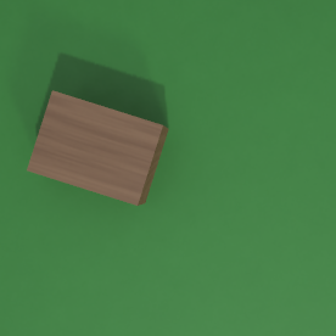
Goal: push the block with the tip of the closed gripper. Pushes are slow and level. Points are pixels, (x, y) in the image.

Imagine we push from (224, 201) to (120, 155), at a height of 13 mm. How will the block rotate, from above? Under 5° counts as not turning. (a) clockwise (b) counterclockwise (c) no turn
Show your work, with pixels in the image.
In the image, it goes mostly left.
The center of mass is at (100, 148).
The push's line passes through the center of mass.
Pushing left, through the center of mass, slides it with almost no turn.
Answer: c
